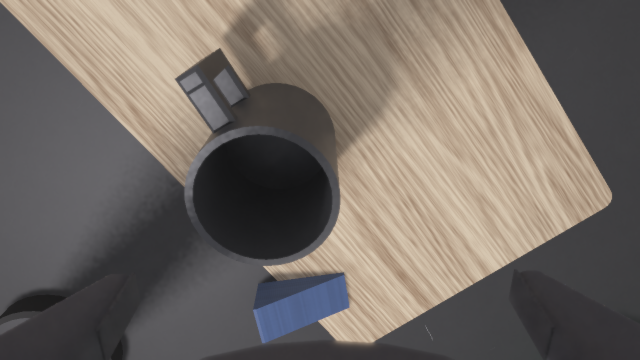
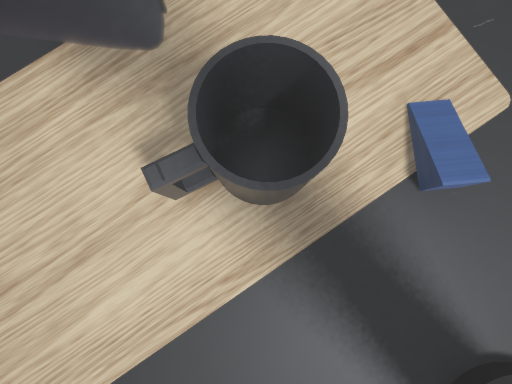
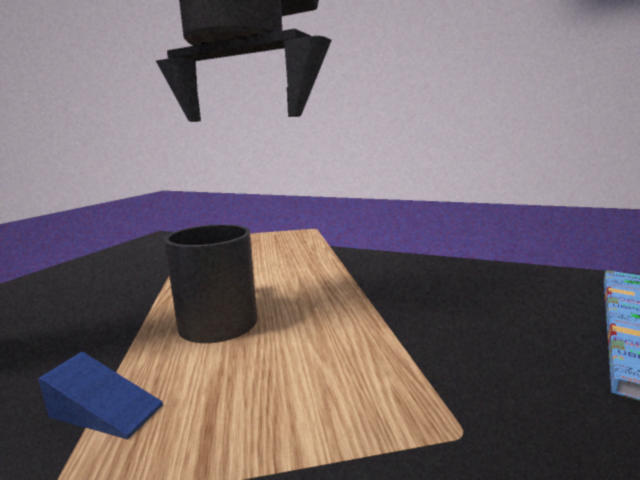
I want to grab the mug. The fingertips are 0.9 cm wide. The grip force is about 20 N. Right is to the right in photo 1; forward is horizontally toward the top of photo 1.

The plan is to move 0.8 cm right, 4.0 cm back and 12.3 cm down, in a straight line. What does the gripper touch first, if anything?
The mug

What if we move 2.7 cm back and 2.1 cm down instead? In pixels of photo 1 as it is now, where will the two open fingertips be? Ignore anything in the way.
[176, 317] and [470, 315]
